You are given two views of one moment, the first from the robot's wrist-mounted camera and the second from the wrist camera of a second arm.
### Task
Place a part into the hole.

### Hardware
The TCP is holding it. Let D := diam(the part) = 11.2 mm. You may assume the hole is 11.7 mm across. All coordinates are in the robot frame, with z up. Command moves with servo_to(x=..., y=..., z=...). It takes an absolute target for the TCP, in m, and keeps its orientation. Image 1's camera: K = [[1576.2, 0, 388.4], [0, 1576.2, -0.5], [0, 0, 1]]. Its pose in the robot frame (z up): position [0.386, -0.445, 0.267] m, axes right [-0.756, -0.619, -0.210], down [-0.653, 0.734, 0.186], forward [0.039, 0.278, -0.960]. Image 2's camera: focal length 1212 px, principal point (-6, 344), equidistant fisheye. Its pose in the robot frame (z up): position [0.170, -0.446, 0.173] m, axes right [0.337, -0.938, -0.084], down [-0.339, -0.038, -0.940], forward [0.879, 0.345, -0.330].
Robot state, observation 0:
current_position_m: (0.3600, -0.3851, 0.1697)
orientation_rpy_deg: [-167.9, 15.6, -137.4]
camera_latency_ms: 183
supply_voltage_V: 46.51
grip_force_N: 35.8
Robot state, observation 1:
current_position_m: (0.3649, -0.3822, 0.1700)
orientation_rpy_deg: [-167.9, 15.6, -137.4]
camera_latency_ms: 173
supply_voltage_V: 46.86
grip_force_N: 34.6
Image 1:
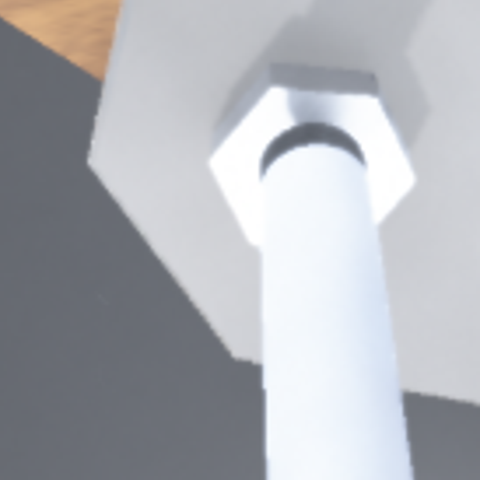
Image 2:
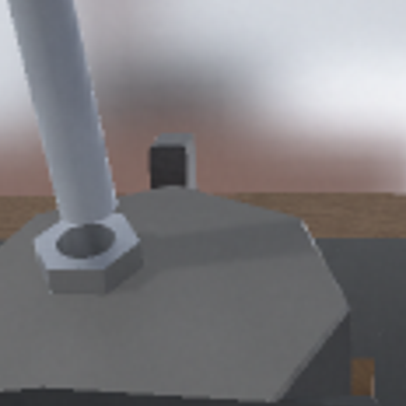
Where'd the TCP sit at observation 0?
(0.3600, -0.3851, 0.1697)
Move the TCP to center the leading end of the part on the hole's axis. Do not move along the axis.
servo_to(x=0.3640, y=-0.3808, z=0.1697)
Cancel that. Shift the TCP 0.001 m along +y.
servo_to(x=0.3649, y=-0.3812, z=0.1700)
